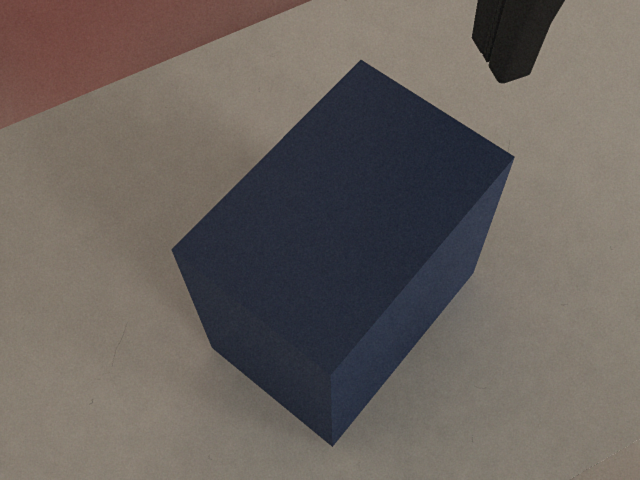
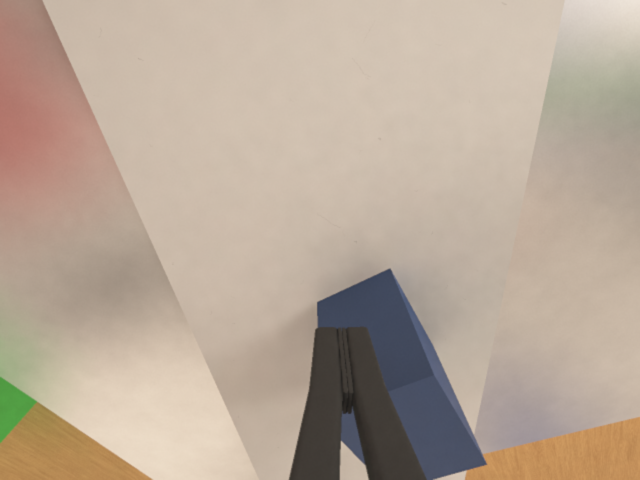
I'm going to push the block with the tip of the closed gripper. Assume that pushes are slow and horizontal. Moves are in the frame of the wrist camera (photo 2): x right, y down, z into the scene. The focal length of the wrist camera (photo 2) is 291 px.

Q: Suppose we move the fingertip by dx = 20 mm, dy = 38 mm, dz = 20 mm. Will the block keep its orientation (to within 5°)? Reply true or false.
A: true

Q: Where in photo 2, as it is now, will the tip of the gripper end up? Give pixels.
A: (376, 399)

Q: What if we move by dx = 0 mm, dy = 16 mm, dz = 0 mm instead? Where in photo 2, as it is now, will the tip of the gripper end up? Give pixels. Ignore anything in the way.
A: (340, 373)

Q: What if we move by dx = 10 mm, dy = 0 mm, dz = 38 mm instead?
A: (353, 315)

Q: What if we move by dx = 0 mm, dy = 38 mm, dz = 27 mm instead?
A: (337, 391)

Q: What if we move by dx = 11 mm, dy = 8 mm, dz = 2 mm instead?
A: (365, 354)
